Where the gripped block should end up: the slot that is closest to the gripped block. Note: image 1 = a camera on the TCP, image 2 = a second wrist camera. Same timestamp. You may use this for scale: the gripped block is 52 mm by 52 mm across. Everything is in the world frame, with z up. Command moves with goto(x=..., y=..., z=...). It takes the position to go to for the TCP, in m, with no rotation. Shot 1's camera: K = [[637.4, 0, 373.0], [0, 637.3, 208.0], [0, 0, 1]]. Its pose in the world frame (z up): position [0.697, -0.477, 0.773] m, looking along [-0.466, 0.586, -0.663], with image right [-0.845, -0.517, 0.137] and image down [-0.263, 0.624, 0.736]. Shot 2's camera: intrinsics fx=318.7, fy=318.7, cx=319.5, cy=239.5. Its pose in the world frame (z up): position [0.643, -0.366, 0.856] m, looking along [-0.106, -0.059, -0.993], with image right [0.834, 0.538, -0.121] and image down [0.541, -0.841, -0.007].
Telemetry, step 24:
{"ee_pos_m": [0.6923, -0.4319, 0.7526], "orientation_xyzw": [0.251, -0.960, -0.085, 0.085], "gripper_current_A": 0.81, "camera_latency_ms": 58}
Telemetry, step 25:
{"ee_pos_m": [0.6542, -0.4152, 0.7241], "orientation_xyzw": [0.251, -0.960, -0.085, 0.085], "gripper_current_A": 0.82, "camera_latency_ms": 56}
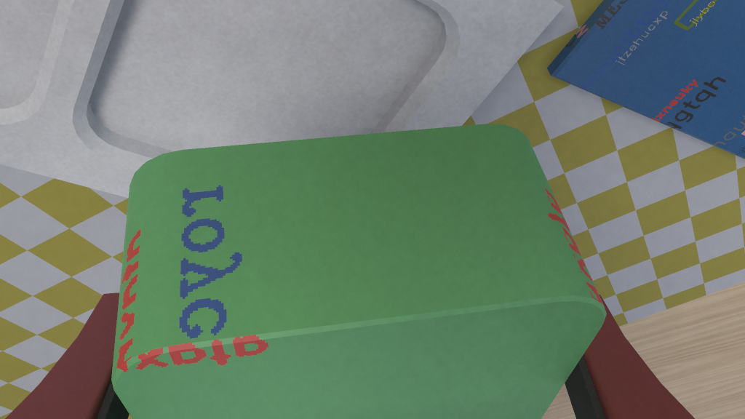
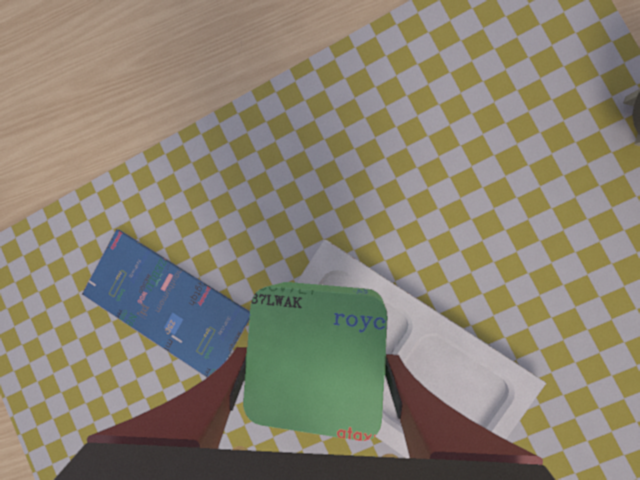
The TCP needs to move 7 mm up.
goto(x=0.6542, y=-0.4152, z=0.7311)
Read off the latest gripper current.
0.82 A
